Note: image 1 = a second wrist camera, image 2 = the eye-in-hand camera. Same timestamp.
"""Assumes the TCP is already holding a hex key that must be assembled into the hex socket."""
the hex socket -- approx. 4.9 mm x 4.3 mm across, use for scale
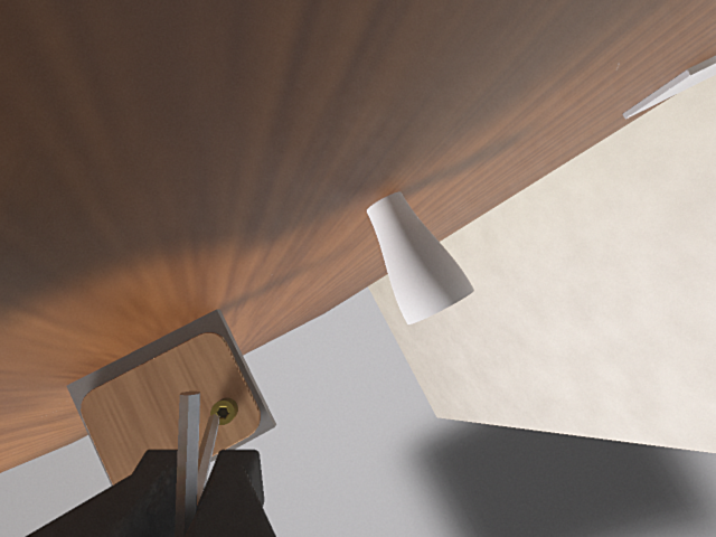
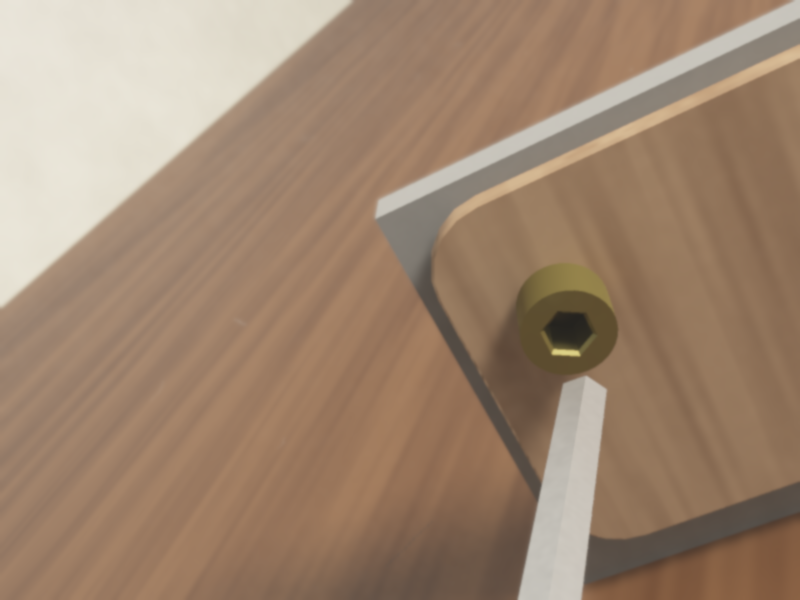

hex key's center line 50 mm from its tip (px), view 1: (200, 473)

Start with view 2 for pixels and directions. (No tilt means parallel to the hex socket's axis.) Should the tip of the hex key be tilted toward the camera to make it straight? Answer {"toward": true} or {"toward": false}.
{"toward": true}

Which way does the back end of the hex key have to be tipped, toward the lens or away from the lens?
Away from the lens

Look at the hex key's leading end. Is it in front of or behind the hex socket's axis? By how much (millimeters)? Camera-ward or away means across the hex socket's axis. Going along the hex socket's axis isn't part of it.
0 mm
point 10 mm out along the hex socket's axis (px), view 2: (581, 388)
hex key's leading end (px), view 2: (584, 395)
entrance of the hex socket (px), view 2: (568, 333)
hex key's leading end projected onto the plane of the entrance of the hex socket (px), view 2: (569, 333)
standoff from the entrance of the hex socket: 11 mm
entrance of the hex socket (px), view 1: (222, 412)
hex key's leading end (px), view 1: (214, 419)
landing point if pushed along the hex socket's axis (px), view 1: (222, 412)

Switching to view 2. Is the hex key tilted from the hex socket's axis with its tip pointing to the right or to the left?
right
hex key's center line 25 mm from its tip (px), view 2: (553, 581)
